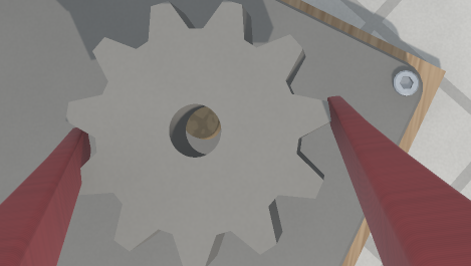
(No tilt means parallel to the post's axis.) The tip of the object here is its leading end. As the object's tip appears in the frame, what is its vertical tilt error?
Tip tilted up
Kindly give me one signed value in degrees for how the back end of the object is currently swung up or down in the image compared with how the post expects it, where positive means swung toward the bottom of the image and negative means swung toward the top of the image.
+1.9°
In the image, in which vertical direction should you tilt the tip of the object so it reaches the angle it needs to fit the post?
Down
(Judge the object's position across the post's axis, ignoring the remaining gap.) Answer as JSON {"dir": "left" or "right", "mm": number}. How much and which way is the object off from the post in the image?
{"dir": "right", "mm": 2.8}
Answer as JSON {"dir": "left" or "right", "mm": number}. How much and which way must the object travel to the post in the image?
{"dir": "left", "mm": 2.8}
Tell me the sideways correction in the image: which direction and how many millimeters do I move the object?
Left, 2.8 mm
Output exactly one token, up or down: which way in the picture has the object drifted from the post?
down
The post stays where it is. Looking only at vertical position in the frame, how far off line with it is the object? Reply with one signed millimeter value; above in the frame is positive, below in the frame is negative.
-2.9 mm
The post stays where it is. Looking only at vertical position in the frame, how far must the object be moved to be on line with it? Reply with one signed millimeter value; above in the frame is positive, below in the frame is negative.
+2.9 mm
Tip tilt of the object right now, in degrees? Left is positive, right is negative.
-6.2°
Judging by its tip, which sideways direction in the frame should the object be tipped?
Left
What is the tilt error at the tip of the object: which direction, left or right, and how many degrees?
Right, 6.2°
